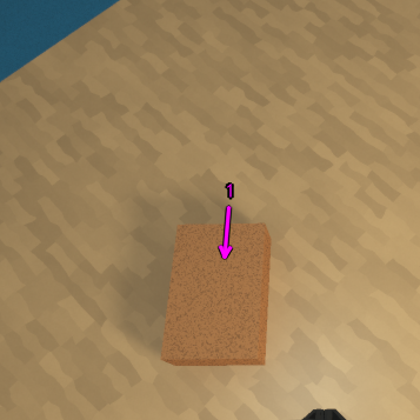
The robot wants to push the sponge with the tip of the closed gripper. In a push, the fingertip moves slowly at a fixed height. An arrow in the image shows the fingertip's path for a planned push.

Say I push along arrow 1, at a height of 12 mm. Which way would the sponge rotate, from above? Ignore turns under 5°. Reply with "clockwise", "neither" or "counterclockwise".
neither
